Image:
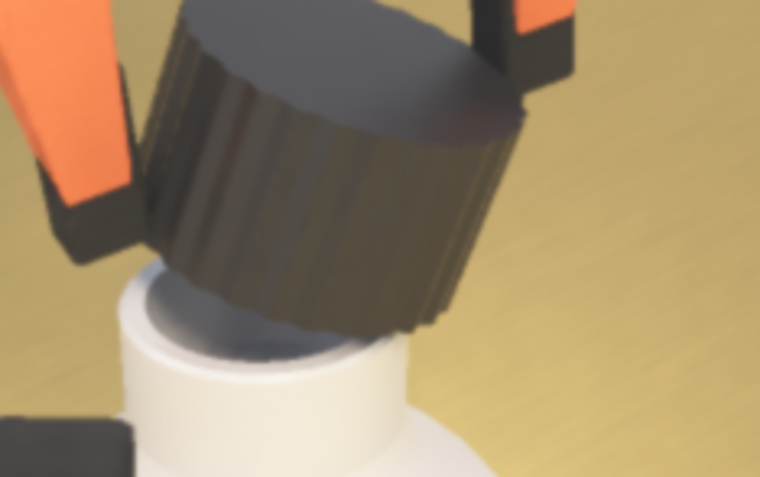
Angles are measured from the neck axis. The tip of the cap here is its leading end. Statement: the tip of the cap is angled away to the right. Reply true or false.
false

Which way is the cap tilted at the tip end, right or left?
Left

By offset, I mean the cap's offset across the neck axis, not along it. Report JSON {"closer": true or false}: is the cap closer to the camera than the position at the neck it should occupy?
{"closer": false}

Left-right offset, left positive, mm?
-3.4 mm

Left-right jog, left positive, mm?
3.4 mm

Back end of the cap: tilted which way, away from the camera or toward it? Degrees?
Away from the camera, 2°

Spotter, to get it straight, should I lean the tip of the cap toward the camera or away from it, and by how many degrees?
Away from the camera, 2°
